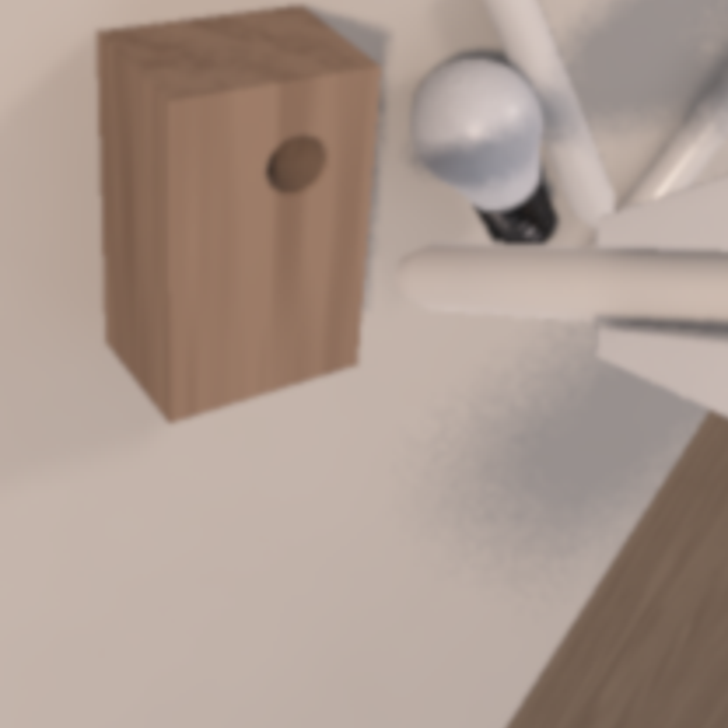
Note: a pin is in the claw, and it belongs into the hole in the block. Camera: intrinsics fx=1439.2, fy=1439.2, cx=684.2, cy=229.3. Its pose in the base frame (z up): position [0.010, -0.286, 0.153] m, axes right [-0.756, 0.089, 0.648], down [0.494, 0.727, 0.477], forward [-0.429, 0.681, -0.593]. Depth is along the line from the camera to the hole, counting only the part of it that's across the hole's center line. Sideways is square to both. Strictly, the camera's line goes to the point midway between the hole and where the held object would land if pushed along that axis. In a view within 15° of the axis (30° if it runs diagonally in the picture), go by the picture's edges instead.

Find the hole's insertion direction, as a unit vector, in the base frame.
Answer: [0.00, 0.00, -1.00]
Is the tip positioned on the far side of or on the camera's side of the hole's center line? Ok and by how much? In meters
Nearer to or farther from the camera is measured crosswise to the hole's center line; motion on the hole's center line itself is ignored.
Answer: camera's side, 0.0001 m
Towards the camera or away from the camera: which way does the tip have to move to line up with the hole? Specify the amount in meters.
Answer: away, 0.0001 m
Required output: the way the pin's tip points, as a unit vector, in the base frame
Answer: [0.27, 0.38, -0.88]
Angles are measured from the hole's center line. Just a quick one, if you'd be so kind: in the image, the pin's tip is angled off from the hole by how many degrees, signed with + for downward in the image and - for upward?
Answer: +23°
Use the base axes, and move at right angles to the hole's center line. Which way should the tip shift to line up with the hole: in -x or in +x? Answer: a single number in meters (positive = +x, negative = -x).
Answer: -0.0003
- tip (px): (412, 275)
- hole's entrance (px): (297, 165)
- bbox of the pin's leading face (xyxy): [395, 253, 429, 296]
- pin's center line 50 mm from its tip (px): (684, 288)
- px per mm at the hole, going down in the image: 6.7
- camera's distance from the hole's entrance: 22.4 cm
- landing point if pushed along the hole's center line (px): (295, 167)
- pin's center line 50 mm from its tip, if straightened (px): (644, 489)
